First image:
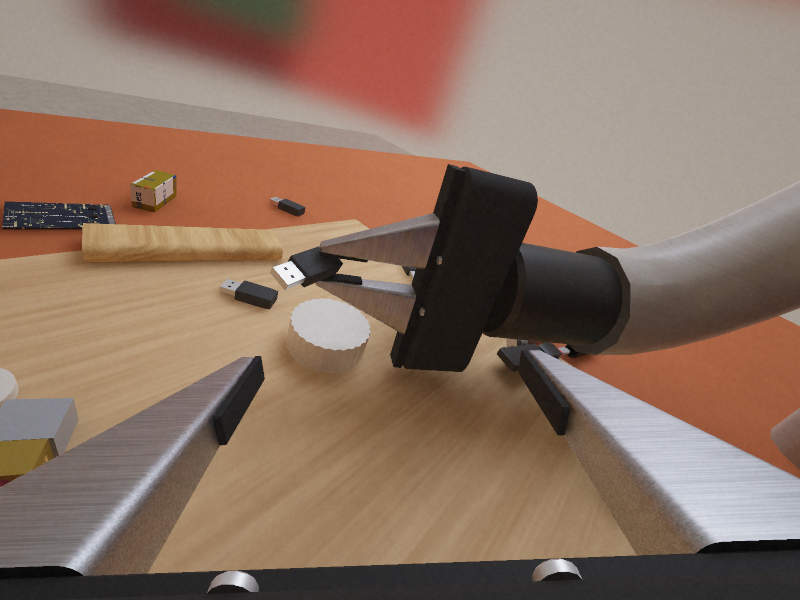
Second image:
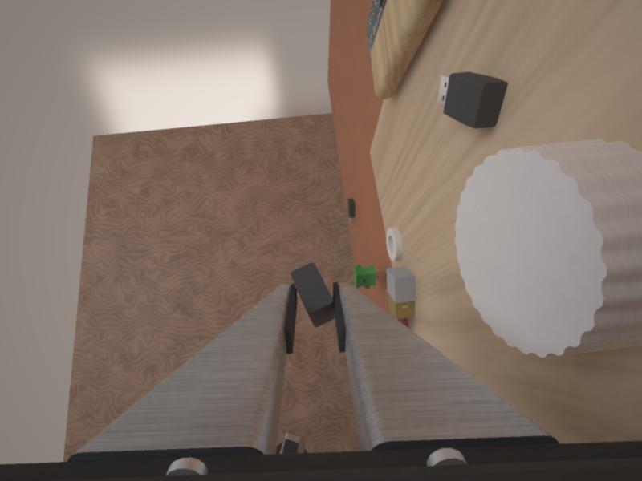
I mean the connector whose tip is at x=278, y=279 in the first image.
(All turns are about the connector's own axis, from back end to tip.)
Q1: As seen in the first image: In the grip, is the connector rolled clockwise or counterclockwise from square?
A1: clockwise
